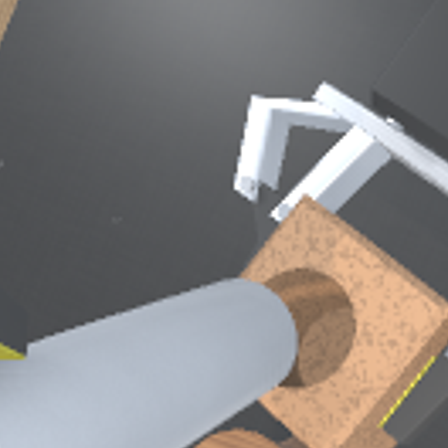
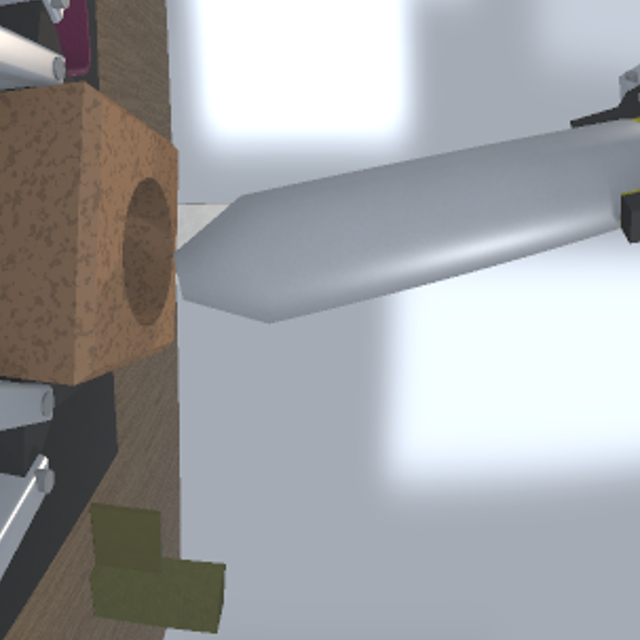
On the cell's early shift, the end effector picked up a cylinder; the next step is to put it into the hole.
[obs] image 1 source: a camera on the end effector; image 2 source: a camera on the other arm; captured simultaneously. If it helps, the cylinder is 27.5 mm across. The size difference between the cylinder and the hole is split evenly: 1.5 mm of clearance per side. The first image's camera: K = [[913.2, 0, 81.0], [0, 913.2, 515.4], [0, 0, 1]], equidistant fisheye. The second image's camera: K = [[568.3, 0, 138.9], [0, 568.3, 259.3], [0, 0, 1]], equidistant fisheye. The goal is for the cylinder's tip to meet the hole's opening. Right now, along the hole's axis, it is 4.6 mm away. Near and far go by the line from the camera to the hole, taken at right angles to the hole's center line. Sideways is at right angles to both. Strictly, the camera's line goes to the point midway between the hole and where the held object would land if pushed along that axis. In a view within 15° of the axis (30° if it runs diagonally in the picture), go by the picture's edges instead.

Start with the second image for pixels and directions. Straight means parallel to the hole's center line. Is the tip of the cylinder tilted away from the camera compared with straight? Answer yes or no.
no
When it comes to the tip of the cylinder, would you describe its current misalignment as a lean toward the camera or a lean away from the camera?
Toward
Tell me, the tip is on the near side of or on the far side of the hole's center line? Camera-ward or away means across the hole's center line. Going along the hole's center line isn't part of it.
far side
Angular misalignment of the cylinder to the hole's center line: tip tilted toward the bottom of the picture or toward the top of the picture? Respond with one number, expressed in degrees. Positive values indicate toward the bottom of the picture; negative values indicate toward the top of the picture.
14
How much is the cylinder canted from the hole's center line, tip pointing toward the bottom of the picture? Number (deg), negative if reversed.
14
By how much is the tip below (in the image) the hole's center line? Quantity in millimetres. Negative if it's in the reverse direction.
5.0
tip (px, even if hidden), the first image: [265, 326]
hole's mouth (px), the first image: [297, 327]
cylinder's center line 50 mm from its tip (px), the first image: [178, 367]
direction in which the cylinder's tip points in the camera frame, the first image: [0.52, -0.34, 0.79]
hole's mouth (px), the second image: [150, 252]
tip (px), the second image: [178, 276]
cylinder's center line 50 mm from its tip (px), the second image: [400, 226]
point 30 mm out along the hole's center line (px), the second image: [299, 254]
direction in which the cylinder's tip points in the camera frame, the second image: [-0.97, 0.22, 0.07]
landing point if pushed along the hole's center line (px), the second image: [157, 276]
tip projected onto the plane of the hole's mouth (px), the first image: [271, 330]
